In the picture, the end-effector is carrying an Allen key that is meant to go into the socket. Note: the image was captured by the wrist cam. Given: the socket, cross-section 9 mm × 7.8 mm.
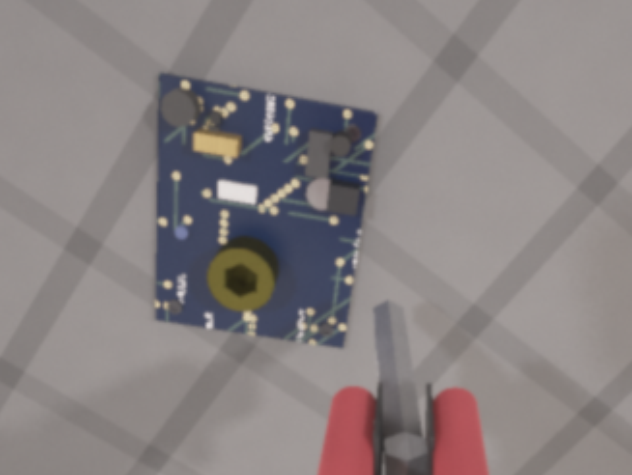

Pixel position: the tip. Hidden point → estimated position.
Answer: [388, 314]
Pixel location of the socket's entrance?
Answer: [240, 281]
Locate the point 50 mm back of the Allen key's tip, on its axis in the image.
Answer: [401, 433]
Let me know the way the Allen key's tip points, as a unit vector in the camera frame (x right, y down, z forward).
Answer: [-0.07, -0.56, 0.83]
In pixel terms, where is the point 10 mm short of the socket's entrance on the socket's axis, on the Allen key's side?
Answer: [233, 296]
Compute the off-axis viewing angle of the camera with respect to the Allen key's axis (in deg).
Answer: 27°
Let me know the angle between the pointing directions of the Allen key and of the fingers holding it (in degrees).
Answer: 7°
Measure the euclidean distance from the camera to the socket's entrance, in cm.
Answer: 20.0 cm
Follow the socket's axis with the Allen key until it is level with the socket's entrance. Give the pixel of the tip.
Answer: [388, 298]
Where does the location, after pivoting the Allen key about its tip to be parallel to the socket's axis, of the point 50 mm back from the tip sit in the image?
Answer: [387, 417]
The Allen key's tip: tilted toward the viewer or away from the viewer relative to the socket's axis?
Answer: toward
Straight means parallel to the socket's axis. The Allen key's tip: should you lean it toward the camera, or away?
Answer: away
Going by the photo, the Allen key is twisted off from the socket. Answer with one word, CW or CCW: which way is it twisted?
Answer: CCW
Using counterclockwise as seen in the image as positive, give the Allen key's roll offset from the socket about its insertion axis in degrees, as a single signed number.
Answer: 9
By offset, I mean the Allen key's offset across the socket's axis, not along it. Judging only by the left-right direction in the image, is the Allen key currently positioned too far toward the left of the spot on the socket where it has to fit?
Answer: No
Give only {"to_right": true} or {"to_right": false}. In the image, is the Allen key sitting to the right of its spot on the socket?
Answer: {"to_right": true}
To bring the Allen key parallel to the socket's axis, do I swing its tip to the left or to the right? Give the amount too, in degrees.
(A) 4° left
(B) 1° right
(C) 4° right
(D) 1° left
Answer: C
